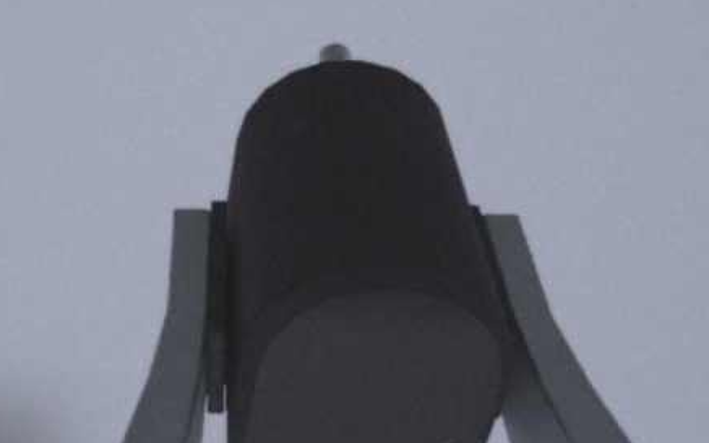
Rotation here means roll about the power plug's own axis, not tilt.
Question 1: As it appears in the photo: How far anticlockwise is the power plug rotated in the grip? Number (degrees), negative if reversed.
-6
